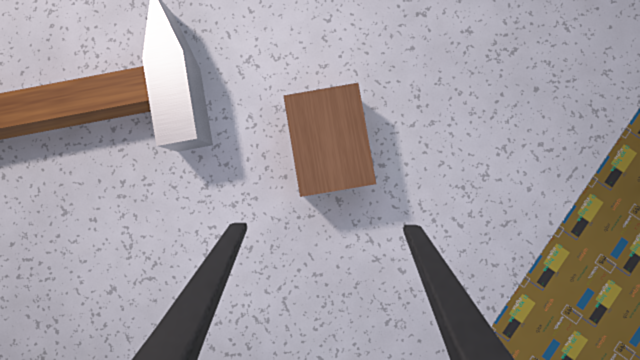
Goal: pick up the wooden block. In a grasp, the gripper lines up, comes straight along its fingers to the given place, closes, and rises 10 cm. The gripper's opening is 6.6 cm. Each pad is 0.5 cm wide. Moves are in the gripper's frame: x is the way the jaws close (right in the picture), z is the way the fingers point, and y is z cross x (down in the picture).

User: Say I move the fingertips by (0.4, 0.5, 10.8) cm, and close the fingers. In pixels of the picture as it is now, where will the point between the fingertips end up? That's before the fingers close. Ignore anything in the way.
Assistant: (330, 146)

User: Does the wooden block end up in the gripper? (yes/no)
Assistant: yes
